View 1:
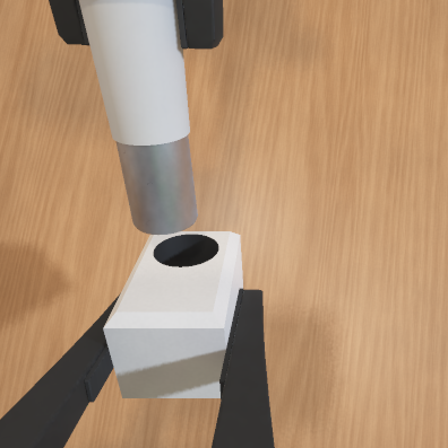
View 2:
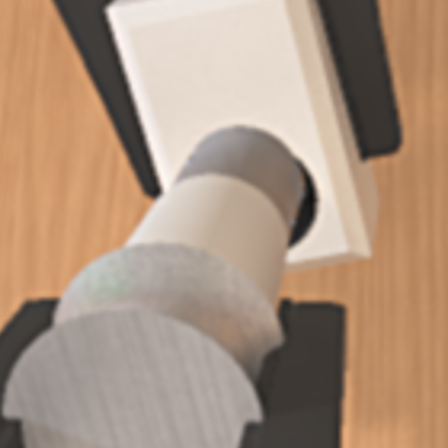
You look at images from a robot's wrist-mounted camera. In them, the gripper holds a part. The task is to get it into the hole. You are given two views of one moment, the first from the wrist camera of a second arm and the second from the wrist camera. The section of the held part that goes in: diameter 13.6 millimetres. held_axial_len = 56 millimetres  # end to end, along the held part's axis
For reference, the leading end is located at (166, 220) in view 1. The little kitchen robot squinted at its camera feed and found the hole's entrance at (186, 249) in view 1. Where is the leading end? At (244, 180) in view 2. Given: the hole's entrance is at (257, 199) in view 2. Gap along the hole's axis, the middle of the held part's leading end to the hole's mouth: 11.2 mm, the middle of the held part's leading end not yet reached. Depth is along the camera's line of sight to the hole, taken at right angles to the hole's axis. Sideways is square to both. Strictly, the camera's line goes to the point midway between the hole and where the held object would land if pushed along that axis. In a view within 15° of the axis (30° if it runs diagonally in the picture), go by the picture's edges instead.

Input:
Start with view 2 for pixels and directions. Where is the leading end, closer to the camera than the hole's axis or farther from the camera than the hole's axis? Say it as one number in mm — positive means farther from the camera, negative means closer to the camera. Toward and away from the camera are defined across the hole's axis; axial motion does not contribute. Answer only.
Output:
-6.4
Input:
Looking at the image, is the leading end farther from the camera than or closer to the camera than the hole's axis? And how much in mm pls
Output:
6.4 mm closer
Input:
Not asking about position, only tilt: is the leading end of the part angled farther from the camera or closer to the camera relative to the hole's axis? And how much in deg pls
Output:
1 deg farther
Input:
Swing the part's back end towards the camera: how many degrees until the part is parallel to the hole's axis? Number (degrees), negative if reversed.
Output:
-1
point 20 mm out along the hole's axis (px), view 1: (175, 170)
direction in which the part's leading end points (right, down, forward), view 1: [0.00, 0.83, 0.56]
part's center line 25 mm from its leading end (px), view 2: (206, 265)
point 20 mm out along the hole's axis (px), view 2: (231, 264)
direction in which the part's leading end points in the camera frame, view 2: [0.01, -0.39, 0.92]
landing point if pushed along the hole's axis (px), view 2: (258, 148)
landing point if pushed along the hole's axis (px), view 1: (173, 264)
